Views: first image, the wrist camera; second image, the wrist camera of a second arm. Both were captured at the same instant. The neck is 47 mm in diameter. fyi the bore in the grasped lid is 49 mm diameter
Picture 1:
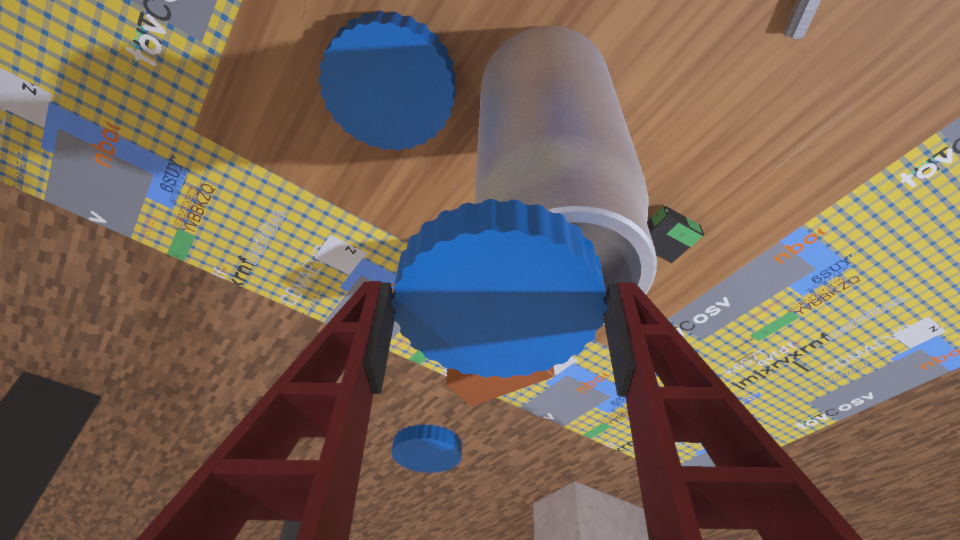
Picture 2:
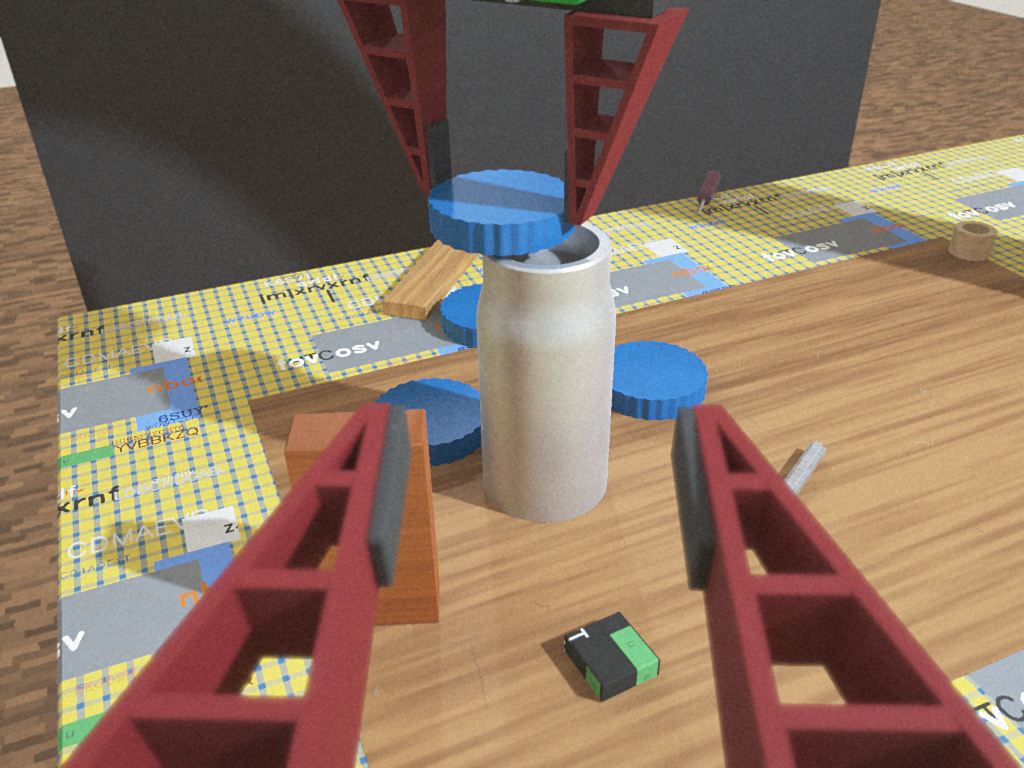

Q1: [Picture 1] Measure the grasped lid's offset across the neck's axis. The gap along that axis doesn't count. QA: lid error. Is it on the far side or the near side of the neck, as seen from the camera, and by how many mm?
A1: Near side, 2 mm
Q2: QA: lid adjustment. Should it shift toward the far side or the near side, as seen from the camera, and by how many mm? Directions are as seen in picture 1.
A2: Far side, 2 mm
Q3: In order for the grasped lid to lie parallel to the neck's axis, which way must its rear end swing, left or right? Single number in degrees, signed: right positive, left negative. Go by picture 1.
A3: -0.1
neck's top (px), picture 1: [568, 277]
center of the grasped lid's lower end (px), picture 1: [498, 281]
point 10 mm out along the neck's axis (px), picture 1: [572, 305]
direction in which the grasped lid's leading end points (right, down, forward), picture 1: [0.03, -0.68, 0.73]
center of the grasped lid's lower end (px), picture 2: [502, 224]
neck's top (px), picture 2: [546, 241]
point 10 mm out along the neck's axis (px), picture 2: [546, 215]
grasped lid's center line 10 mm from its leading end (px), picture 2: [502, 199]
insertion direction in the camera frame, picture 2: [0.02, 0.83, 0.56]
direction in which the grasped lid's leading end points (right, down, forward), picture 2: [0.01, 0.84, 0.55]
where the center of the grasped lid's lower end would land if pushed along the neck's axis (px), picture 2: [502, 230]
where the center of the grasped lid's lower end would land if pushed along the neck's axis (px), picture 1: [498, 275]
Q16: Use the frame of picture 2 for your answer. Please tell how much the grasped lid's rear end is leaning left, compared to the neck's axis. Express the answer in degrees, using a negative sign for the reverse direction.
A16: -0.4
